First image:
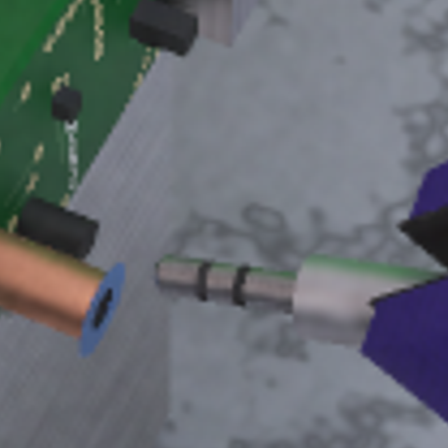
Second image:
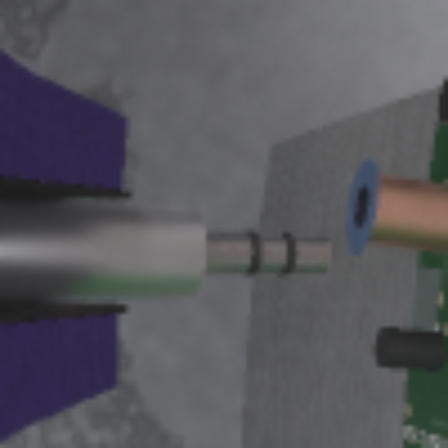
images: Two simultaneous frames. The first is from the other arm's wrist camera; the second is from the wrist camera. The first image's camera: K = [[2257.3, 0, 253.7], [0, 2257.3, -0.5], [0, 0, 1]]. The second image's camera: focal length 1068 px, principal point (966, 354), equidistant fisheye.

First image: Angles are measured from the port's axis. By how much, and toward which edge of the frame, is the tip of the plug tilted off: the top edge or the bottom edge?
12° toward the bottom edge

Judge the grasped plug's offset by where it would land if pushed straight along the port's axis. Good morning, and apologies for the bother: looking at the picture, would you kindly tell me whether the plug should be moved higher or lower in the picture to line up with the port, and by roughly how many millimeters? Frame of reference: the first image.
Lower, by 4.7 mm

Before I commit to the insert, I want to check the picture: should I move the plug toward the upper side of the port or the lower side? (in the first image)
Move it toward the lower side in the picture.

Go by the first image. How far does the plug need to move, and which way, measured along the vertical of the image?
4.7 mm toward the bottom

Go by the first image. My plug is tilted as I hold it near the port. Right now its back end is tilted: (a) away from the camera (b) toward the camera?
b

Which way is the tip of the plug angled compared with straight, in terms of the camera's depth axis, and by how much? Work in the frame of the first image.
Away from the camera, 12°

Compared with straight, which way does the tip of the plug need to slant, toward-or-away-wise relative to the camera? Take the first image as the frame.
Toward the camera
